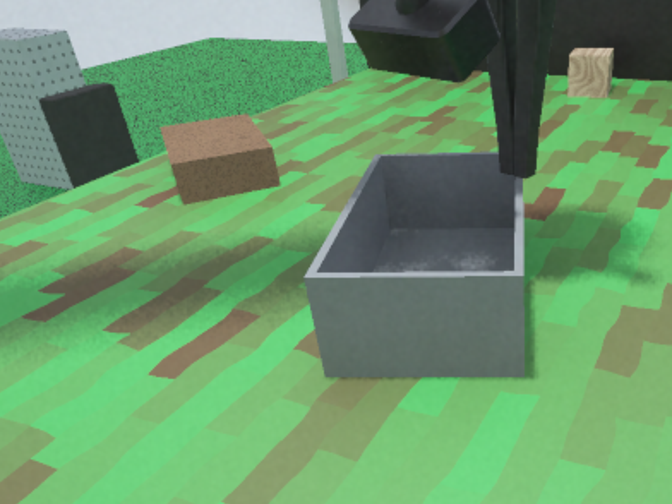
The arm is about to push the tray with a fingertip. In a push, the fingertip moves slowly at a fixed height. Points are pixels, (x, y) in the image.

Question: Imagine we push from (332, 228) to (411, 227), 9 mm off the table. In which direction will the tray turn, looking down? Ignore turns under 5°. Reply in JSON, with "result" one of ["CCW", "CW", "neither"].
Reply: {"result": "CW"}
